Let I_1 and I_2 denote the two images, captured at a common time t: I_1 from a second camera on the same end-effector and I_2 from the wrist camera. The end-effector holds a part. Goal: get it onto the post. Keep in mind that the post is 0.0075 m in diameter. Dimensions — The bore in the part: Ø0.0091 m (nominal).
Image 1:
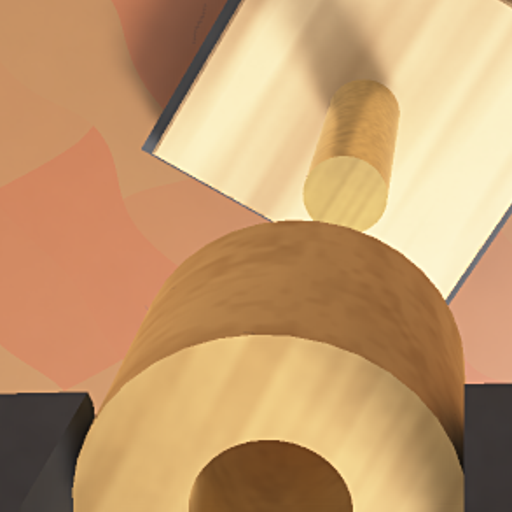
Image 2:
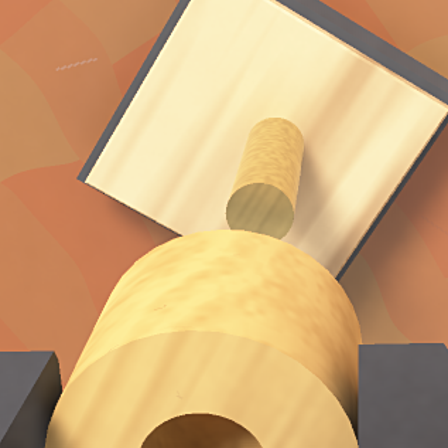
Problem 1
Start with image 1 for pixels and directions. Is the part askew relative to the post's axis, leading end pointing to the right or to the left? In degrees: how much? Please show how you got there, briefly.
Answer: Leading end at (302, 368)
10 mm back along its center line: (283, 454)
If it were straight, that would be at (282, 455)
The difference has a component of 1.3 px to the right
At about 16.85 px/mm, that's 1.3 / 16.85 = 0.1 mm
Its tail end leans asin(0.1 / 10) = 1° that way, so its leading end points to the left
So: 1 degree left
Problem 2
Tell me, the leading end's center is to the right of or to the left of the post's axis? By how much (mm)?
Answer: 0.2 mm left
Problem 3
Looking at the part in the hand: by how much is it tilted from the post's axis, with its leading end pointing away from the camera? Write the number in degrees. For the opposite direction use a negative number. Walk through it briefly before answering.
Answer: If it were straight, the part would be seen about 31° from end-on
It's seen about 30° from end-on
Its tail end leans 31 - 30 = 1° nearer to the camera, so its leading end points further from the camera
So: 1
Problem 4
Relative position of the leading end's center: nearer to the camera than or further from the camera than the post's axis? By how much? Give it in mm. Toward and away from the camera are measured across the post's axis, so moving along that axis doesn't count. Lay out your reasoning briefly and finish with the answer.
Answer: Image 1: leading end at (302, 368), post at (345, 195)
Image 2: leading end at (231, 347), post at (259, 214)
Let g be the gap along the axis, d the offset away from image 1's camera, and s the offset to the right in image 1
s ≈ -0.2 mm
In image 1 it looks 11.8 mm out along the axis: 0.4 g + 0.92 d = 11.8
In image 2 it looks 11.2 mm out along the axis: 0.42 g - 0.91 d - 0.01 s = 11.2
Solving: g = 28.0 mm, d = 0.6 mm
So: 0.6 mm further
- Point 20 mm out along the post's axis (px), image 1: (320, 301)
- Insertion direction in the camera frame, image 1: [0.00, -0.31, 0.95]
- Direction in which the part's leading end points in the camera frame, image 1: [-0.01, -0.30, 0.95]
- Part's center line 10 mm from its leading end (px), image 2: (214, 420)
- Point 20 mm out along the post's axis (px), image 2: (239, 303)
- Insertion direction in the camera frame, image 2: [0.00, -0.31, 0.95]
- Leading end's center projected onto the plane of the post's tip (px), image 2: (262, 209)
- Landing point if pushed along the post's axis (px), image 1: (341, 202)
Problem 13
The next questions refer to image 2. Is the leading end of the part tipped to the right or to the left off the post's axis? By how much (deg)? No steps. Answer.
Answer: 0 degrees
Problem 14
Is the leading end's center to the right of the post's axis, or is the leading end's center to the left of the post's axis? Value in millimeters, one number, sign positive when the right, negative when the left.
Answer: 0.2
